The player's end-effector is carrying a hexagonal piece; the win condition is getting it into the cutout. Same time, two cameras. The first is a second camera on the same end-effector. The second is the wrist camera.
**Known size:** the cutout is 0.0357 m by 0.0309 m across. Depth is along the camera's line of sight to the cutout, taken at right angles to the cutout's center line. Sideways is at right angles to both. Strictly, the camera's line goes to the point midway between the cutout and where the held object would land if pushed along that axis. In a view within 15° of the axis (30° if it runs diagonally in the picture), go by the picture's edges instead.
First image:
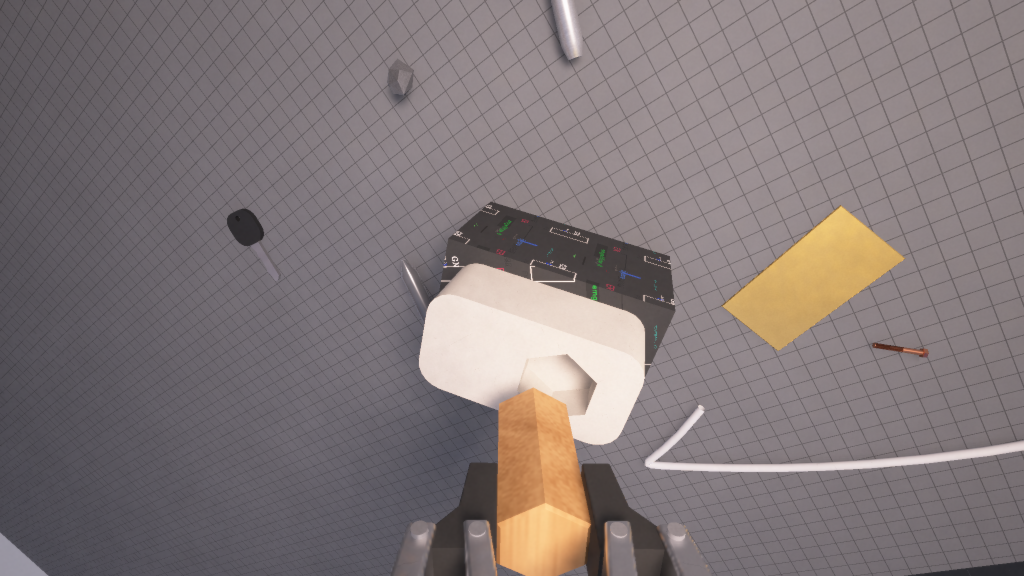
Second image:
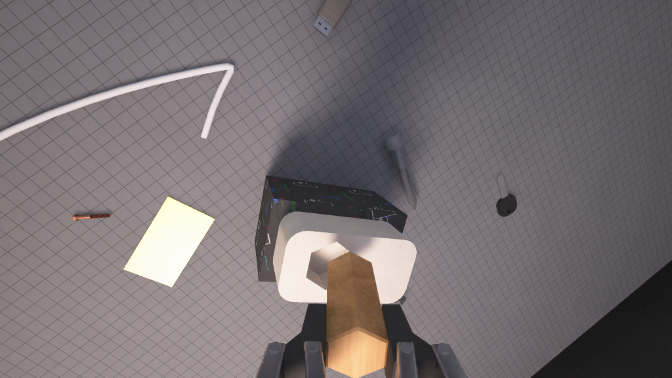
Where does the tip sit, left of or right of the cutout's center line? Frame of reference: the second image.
right

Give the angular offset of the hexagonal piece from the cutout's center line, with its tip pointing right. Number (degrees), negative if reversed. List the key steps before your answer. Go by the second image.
Tip at [349, 272]
50 mm back along its center line: [355, 337]
If it were straight, that would be at [383, 328]
The difference has a component of 29.8 px left
At about 2.18 px/mm, that's 29.8 / 2.18 = 13.7 mm
Its back end leans asin(13.7 / 50) = 16° that way, so its tip points right
=> 16

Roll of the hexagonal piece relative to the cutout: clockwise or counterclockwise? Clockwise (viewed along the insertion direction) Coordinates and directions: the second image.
counterclockwise

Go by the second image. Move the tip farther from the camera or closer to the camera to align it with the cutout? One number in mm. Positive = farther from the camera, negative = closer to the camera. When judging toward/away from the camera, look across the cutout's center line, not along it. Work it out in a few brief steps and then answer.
The second image: tip at [349, 272], cutout at [331, 266]
The first image: tip at [531, 418], cutout at [555, 387]
Let g be the gap along the axis, d the offset away from the second image's camera, and s the offset to the right in the second image
s ≈ 8.2 mm
In the second image it looks 8.2 mm out along the axis: 0.56 g + 0.83 d - 0.03 s = 8.2
In the first image it looks 14.9 mm out along the axis: 0.61 g - 0.63 d + 0.47 s = 14.9
Solving: g = 16.9 mm, d = -1.2 mm
=> 1.2
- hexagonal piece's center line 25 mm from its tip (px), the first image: [535, 462]
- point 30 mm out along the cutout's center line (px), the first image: [542, 435]
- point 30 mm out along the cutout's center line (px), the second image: [345, 293]
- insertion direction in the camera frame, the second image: [-0.27, -0.28, 0.92]
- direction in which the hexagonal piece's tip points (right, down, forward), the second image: [0.00, -0.36, 0.93]
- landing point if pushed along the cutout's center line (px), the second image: [340, 258]
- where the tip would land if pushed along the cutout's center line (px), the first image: [540, 393]
